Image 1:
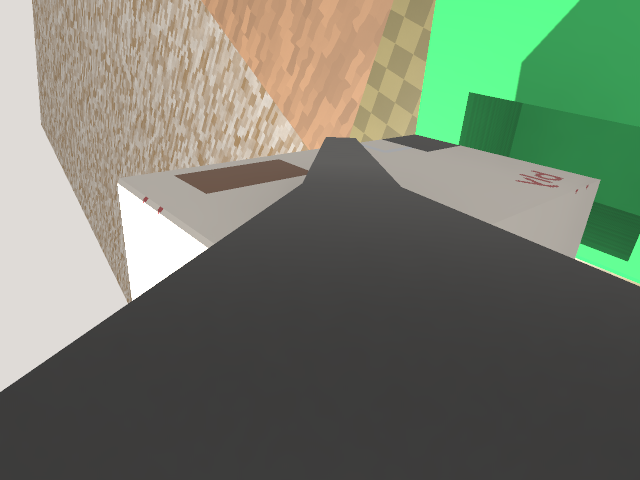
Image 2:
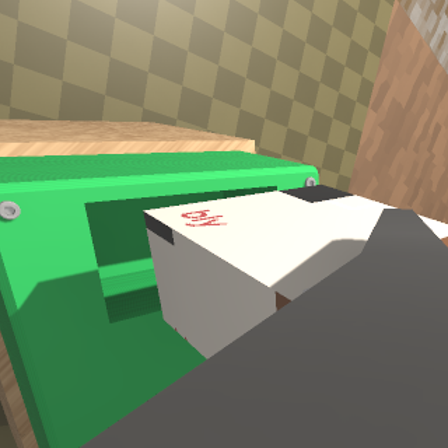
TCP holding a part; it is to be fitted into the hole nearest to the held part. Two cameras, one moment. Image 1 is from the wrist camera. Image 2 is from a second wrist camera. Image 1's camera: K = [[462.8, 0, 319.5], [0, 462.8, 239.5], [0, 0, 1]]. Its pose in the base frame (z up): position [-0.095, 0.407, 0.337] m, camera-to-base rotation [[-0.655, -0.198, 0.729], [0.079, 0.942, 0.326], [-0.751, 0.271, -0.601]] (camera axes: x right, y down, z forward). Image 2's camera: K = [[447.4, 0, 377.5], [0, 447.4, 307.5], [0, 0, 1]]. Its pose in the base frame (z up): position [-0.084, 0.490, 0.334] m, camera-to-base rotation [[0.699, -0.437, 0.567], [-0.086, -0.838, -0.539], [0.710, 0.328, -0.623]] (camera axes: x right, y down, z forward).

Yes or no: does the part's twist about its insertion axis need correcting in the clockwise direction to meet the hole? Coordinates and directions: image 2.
Yes

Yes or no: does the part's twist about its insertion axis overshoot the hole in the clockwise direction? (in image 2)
No

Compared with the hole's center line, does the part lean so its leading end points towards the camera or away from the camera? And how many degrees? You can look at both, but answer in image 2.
towards, 1°
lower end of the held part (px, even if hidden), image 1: (484, 204)
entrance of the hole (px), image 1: (542, 170)
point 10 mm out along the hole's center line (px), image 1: (525, 176)
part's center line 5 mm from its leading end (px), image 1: (474, 208)
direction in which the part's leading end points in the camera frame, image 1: [0.75, -0.23, 0.62]
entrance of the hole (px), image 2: (200, 248)
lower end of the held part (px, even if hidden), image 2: (247, 245)
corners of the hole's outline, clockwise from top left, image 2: (84, 202), (276, 185), (280, 280), (109, 323)
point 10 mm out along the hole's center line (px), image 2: (216, 257)
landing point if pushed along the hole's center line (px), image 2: (207, 227)
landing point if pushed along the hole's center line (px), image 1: (526, 187)

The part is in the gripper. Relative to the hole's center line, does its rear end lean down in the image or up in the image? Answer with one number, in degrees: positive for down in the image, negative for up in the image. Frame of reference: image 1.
-2

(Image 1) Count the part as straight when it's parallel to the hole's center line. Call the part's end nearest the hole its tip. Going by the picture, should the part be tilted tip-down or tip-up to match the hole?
tip-up
